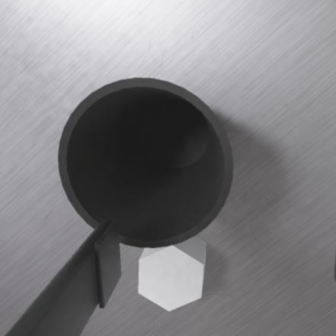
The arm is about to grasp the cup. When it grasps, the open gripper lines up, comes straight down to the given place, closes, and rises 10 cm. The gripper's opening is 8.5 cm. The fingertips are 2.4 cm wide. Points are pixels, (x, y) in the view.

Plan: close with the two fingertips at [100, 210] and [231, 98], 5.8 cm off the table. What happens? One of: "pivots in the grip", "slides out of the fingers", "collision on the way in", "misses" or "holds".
holds
